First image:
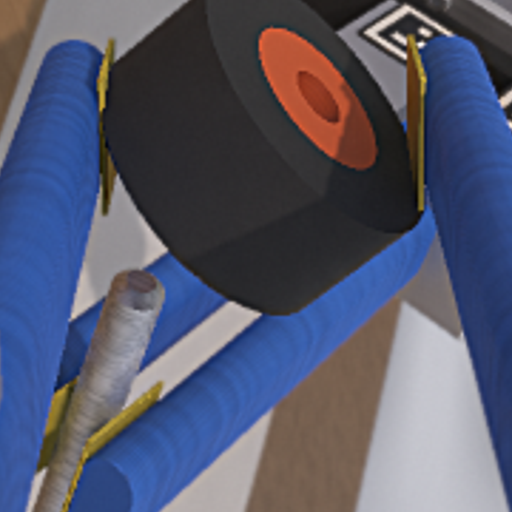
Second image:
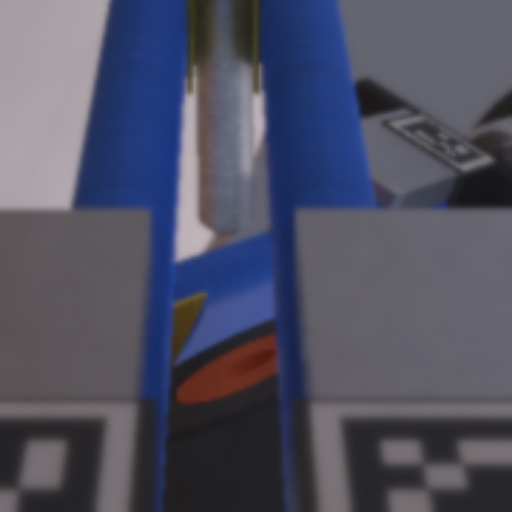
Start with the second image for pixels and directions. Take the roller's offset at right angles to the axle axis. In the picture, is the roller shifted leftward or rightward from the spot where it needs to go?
It's shifted rightward.
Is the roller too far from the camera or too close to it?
Too close to the camera, by 3.0 mm.
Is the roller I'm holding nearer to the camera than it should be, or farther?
It's nearer than it should be.
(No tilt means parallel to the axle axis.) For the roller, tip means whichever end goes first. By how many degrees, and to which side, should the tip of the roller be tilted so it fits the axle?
22° to the right
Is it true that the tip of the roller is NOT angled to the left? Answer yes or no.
no
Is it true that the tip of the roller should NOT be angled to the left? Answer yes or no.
yes
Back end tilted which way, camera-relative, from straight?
Toward the camera.
